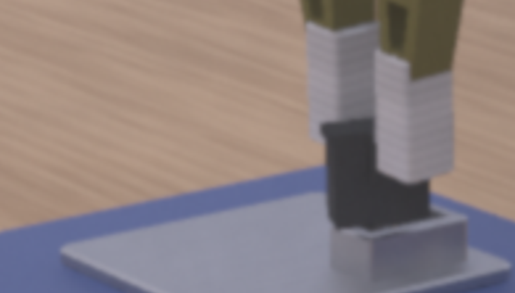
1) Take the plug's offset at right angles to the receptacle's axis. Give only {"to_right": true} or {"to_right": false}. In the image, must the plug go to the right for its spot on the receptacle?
{"to_right": true}
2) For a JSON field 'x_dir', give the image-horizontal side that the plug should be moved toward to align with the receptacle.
right
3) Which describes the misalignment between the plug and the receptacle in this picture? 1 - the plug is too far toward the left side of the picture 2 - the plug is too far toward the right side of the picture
1
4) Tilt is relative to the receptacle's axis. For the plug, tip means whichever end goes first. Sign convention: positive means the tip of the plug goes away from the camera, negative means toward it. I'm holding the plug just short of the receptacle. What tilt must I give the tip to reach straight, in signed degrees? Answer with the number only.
-6
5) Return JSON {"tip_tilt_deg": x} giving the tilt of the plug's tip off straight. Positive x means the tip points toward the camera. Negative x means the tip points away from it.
{"tip_tilt_deg": -6}
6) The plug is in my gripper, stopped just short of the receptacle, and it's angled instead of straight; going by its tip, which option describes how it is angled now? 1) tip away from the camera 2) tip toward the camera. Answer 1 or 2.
1
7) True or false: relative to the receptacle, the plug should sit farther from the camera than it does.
True
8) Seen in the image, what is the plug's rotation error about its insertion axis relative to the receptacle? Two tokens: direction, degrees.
clockwise 23
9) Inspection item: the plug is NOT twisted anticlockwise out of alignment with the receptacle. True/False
True
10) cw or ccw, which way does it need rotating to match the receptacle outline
ccw
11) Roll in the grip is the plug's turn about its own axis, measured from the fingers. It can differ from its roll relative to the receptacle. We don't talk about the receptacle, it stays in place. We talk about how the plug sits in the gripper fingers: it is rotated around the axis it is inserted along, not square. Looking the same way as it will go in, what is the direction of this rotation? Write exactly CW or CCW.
CW
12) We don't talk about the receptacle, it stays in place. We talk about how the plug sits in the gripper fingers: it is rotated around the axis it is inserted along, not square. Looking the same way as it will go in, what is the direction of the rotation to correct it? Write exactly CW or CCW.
CCW
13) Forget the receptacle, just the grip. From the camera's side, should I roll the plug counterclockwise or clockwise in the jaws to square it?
counterclockwise
